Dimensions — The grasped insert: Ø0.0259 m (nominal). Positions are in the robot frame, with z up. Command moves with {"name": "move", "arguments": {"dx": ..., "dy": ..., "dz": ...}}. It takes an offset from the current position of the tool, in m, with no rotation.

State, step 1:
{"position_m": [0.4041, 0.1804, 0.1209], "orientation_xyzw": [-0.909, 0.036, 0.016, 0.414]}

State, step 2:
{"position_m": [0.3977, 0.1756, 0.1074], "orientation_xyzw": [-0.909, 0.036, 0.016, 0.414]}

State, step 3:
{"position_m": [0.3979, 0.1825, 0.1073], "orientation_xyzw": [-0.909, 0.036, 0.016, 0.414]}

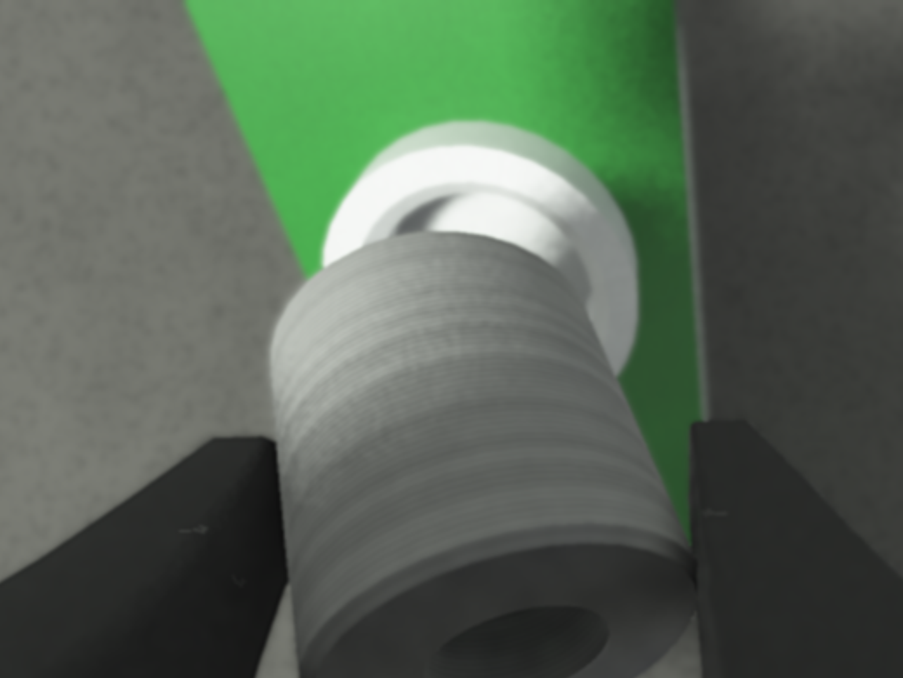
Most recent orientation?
[-0.909, 0.036, 0.016, 0.414]
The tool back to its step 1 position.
{"name": "move", "arguments": {"dx": 0.0062, "dy": -0.0021, "dz": 0.0136}}
